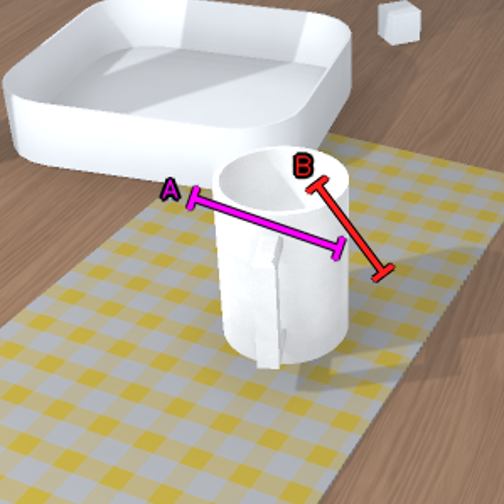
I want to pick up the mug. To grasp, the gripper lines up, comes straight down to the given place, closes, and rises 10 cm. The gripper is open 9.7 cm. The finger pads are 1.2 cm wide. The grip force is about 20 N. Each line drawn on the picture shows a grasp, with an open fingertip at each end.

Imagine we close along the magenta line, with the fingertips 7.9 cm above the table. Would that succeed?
Yes
